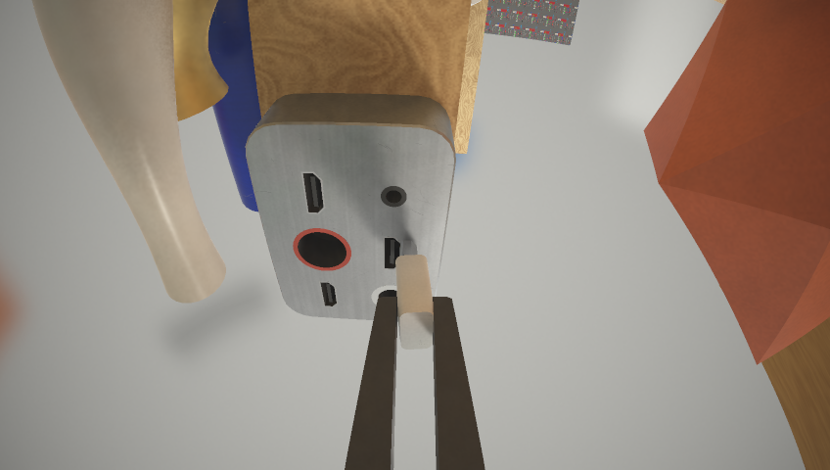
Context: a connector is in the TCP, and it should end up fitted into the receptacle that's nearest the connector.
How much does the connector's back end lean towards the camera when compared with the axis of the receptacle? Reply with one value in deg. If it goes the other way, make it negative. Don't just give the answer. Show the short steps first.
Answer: If it were straight, the connector would be seen about 46° from end-on
It's seen about 39° from end-on
Its back end leans 46 - 39 = 7° closer to the camera, so its leading end points farther from the camera
Answer: 7

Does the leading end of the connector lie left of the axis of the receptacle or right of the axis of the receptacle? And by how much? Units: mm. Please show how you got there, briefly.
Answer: Leading end at (409,256), receptacle at (392,253)
Gap along the axis ≈ 1.0 mm
Pushed straight in, it lands at (409,254)
Its miss has a component of 17.6 px right
Scale that way ≈ 3.0 px/mm
Offset = 17.6 / 3.0 = 5.9 mm
Answer: 5.9 mm right

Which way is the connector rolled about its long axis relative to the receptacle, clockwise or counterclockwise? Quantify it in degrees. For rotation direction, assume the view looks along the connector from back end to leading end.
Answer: 3° counterclockwise

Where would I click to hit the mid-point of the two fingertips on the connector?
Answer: (414,303)

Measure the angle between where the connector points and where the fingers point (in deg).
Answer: 8

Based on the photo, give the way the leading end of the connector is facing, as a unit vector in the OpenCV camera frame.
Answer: [-0.07, -0.57, 0.82]

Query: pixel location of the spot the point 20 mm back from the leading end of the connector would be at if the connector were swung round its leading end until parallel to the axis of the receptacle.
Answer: (409,305)
